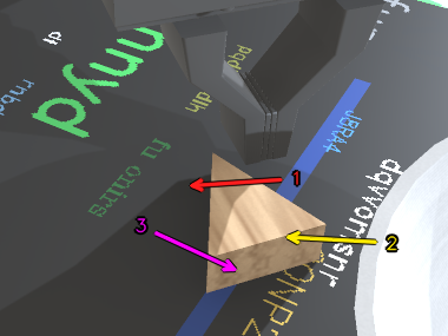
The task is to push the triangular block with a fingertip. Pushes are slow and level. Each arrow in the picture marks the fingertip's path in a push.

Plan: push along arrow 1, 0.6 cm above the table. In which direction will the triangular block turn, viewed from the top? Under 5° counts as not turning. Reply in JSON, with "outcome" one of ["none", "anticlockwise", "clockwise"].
{"outcome": "anticlockwise"}
